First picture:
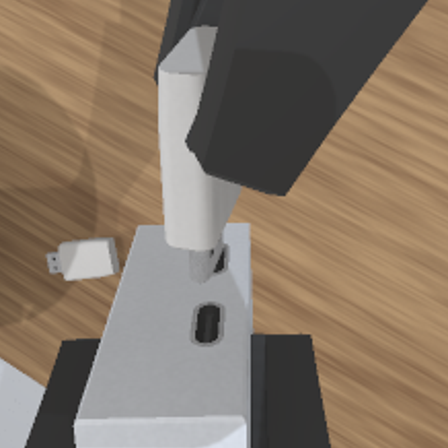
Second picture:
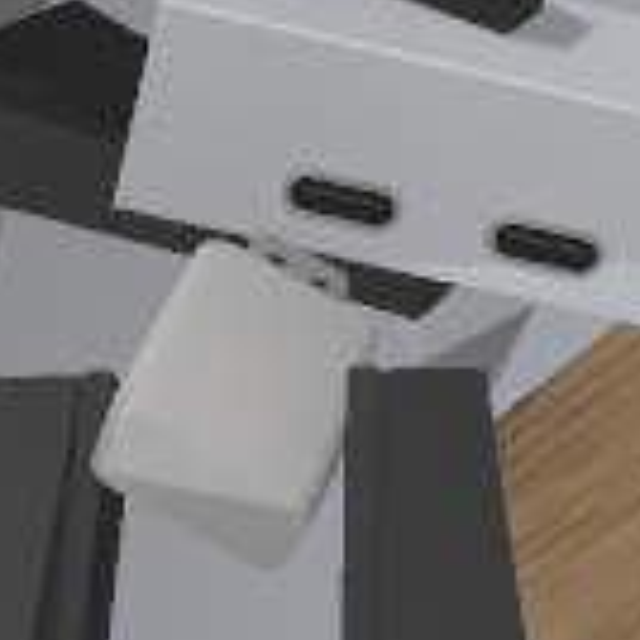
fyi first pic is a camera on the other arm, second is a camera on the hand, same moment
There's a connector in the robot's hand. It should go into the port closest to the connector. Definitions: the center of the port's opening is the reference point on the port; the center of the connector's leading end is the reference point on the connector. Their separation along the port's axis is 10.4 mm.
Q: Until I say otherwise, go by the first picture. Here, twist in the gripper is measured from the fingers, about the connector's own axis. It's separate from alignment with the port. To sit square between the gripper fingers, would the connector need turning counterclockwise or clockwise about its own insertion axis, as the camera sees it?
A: Counterclockwise

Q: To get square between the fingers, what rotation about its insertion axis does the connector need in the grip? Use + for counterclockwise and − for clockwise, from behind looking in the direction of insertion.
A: 29°

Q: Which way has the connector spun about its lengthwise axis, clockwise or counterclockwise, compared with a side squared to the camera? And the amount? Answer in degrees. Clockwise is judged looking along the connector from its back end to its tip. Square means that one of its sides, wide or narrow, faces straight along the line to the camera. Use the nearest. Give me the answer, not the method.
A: clockwise, 18 degrees

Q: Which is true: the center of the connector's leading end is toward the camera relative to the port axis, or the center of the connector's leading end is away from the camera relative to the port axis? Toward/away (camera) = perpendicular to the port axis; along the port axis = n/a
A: toward

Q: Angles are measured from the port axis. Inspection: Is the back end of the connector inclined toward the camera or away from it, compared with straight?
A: The back end is inclined 9° toward the camera.

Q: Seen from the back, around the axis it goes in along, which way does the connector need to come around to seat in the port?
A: Counterclockwise

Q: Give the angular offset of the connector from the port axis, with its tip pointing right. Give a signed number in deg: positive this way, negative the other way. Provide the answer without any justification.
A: -1
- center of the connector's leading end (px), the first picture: (207, 263)
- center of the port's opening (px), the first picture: (207, 323)
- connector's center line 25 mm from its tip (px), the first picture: (200, 80)
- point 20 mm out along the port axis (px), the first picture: (200, 182)
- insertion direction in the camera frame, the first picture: [0.03, 0.96, 0.28]
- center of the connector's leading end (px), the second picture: (300, 263)
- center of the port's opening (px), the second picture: (342, 201)
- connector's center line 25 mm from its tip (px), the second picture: (215, 455)
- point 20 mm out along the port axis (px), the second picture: (332, 332)
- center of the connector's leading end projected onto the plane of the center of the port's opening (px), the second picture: (307, 200)
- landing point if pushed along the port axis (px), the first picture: (211, 335)

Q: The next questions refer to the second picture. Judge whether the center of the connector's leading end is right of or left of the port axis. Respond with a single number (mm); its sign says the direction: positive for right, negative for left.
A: -3
